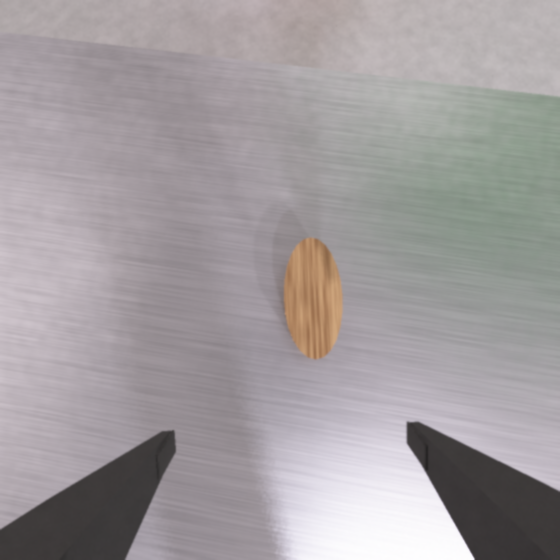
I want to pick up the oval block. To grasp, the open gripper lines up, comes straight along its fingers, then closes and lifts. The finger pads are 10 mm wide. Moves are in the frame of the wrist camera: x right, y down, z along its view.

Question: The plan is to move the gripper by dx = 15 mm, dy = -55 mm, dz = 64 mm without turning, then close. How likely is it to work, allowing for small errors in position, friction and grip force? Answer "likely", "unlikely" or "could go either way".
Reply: unlikely

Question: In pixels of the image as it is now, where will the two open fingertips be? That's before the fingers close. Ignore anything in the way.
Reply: [234, 300] and [385, 293]

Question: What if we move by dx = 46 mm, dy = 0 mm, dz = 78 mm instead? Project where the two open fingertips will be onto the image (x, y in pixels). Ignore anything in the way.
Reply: [282, 377] and [422, 372]

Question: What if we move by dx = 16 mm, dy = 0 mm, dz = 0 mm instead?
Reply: [213, 440] and [444, 432]
